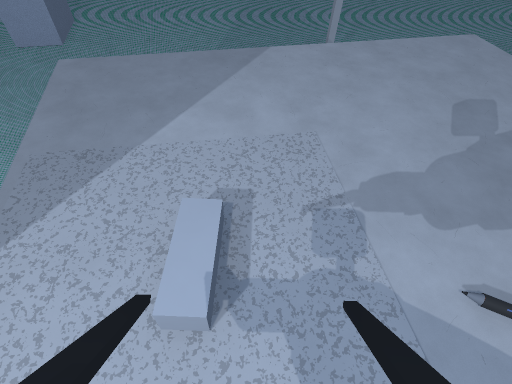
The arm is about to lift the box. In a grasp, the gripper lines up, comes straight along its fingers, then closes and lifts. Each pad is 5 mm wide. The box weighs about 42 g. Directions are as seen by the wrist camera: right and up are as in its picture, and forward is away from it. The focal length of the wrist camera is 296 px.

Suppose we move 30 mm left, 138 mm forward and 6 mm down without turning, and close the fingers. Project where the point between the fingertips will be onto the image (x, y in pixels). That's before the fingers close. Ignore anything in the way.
[221, 255]

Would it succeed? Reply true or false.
true
